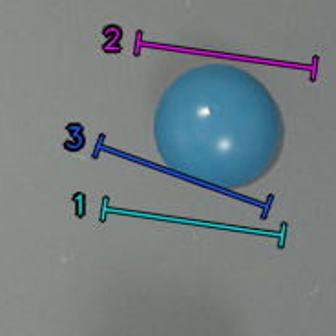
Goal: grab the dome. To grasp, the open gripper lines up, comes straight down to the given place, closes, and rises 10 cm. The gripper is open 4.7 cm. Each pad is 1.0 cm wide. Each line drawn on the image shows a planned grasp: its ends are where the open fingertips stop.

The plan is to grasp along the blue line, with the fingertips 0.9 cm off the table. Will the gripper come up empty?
Yes
